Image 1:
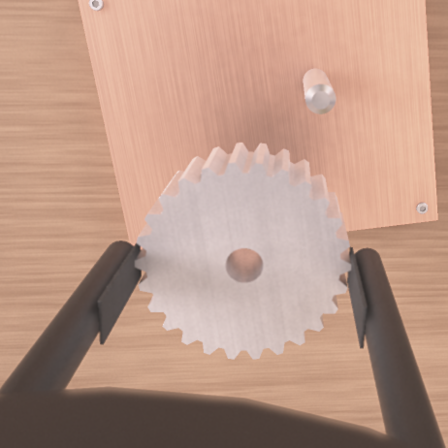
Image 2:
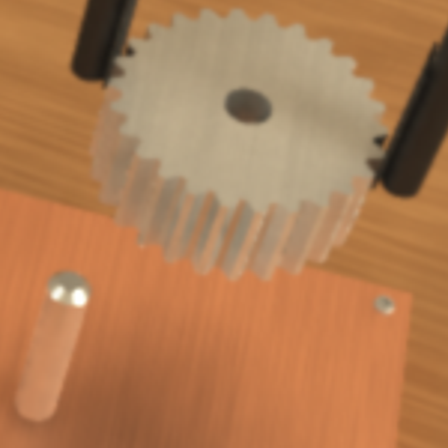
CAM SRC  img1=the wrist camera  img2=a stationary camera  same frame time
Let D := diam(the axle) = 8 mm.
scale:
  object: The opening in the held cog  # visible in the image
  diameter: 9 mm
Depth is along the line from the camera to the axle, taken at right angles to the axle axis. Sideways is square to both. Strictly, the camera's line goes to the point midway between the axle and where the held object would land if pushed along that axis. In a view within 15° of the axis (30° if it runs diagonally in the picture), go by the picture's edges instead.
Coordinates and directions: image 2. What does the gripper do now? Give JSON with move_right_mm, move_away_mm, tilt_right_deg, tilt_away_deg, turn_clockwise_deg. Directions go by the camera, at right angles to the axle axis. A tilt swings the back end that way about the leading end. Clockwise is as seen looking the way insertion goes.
{"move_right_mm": -20.4, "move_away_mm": -35.7, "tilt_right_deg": 0, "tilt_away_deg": 0, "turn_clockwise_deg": 0}
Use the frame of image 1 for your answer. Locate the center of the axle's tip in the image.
(320, 100)
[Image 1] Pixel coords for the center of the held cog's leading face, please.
(250, 234)
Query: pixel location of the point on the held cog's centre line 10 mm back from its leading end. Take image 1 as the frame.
(247, 249)
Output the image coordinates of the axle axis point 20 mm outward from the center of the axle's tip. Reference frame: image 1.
(324, 114)
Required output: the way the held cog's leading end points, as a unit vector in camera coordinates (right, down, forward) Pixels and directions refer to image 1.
[-0.07, -0.26, 0.96]
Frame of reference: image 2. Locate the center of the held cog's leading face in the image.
(222, 175)
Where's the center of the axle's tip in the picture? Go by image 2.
(70, 281)
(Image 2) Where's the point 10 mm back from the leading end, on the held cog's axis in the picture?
(235, 141)
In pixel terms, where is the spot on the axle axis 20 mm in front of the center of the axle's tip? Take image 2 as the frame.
(91, 213)
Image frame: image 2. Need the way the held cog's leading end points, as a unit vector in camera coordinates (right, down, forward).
[-0.03, 0.64, 0.77]
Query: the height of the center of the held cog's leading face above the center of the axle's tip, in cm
0.1
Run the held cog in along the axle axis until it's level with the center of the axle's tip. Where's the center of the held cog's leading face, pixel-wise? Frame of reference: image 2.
(221, 179)
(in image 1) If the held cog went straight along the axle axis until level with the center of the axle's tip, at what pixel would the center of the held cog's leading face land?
(250, 232)
